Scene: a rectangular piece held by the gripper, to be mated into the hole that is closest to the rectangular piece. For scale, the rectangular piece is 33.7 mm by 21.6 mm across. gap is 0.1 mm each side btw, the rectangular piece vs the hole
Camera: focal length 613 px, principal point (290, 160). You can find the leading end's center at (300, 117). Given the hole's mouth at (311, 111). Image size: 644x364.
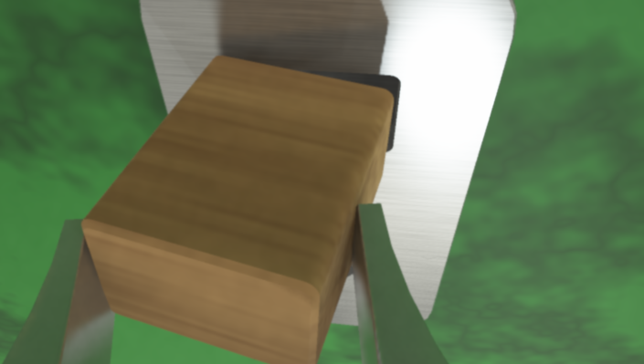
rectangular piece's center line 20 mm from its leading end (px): (261, 189)
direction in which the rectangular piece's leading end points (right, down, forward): [0.33, -0.64, 0.70]
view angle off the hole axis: 45.9°
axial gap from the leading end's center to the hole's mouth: 6.4 mm
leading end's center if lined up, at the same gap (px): (307, 135)
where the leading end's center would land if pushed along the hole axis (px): (304, 93)

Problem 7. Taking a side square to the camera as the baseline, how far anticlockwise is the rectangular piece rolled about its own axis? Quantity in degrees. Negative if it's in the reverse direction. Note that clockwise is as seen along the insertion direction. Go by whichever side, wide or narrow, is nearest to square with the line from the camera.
21.2

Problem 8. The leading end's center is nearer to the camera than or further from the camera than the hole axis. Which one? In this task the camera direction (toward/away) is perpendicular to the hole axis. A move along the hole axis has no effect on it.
nearer

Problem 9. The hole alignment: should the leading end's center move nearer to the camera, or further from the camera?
further

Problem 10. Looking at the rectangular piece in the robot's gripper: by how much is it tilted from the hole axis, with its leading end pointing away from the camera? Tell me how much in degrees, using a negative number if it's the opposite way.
6.5

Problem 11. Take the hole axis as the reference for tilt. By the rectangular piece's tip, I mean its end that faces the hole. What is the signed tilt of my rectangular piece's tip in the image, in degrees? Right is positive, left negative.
12.7°

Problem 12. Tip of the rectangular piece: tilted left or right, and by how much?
Right by 12.7°

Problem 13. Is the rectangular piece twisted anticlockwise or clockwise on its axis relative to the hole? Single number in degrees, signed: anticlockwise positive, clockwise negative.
-0.9
